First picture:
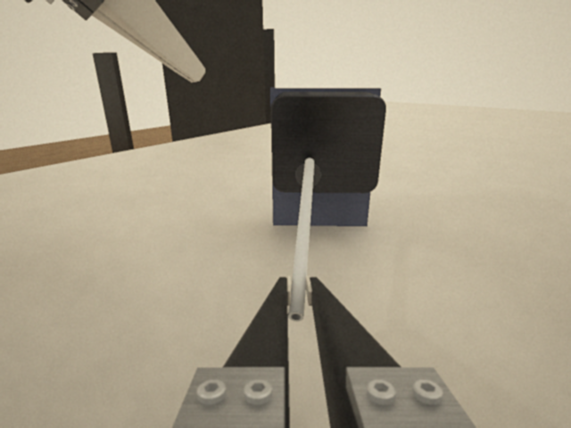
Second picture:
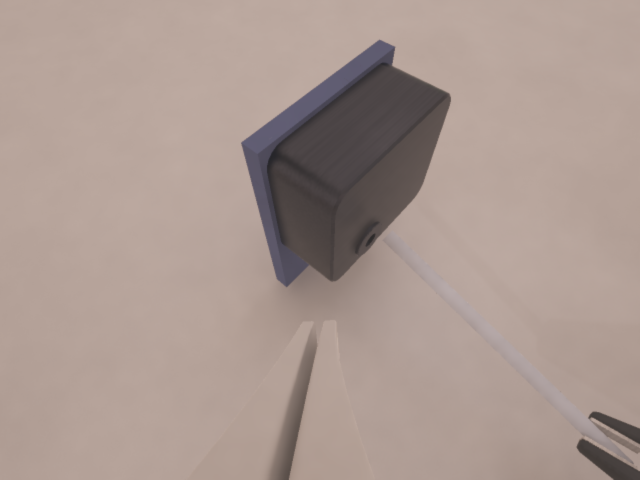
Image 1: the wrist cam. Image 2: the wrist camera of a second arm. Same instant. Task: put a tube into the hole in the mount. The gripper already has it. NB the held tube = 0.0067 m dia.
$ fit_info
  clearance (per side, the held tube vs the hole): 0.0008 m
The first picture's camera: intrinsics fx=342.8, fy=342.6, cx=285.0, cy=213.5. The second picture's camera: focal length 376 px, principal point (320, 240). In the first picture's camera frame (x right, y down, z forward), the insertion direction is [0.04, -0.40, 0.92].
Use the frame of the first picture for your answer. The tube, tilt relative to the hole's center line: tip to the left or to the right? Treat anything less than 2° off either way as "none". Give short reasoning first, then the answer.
Tip at (309, 162)
50 mm back along its center line: (306, 200)
If it were straight, that would be at (312, 183)
The difference has a component of 7.6 px to the left
At about 1.65 px/mm, that's 7.6 / 1.65 = 4.6 mm
Its rear end leans asin(4.6 / 50) = 5° that way, so its tip points to the right
Answer: Right
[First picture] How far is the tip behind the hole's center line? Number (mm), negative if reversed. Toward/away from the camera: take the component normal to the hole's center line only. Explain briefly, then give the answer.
The first picture: tip at (309, 162), hole at (308, 175)
The second picture: tip at (387, 235), hole at (370, 240)
Let g be the gap along the axis, d the offset away from the first picture's camera, and s the offset to the right in the first picture
s ≈ 2.0 mm
In the first picture it looks -9.4 mm out along the axis: 0.29 g + 0.96 d - 0.01 s = -9.4
In the second picture it looks 5.3 mm out along the axis: 0.97 g + 0.23 d + 0.09 s = 5.3
Solving: g = 8.2 mm, d = -12.2 mm
Answer: -12.2
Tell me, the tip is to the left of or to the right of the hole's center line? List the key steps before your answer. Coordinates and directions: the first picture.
Tip at (309, 162), hole at (308, 175)
Gap along the axis ≈ 8.1 mm
Pushed straight in, it lands at (309, 159)
Its miss has a component of 2.6 px to the right
Scale that way ≈ 1.32 px/mm
Offset = 2.6 / 1.32 = 2.0 mm
Answer: Right
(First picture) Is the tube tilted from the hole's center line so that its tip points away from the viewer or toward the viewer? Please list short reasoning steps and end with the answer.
If it were straight, the tube would be seen about 15° from end-on
It's seen about 28° from end-on
Its rear end leans 28 - 15 = 13° away from the viewer, so its tip points toward the viewer
Answer: Toward
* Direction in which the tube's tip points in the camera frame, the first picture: [0.10, -0.59, 0.80]
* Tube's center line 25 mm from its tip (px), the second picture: (426, 273)
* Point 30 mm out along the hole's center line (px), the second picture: (420, 275)
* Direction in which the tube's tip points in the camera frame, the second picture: [-0.69, -0.70, 0.17]
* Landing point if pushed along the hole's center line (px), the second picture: (373, 226)
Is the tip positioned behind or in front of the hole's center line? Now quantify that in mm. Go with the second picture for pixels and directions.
In front, 10.6 mm
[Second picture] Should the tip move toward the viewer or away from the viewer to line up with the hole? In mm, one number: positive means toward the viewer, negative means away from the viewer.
-10.6
